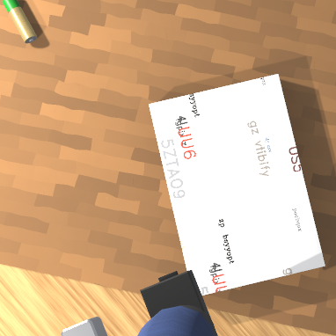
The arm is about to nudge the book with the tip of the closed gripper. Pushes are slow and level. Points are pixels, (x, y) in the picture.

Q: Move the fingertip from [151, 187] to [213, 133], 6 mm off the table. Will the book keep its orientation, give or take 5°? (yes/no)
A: no
